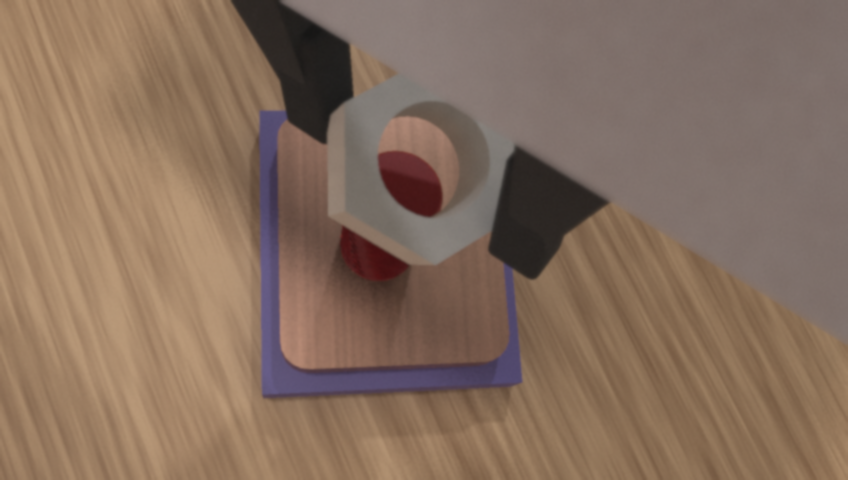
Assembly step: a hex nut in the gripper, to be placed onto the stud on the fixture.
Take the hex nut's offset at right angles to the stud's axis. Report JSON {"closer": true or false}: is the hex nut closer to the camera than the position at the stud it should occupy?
{"closer": false}

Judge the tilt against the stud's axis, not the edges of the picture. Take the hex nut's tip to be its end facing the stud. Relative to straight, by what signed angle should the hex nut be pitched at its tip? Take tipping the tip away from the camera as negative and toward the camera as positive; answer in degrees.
+10°

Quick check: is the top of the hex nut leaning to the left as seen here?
No.
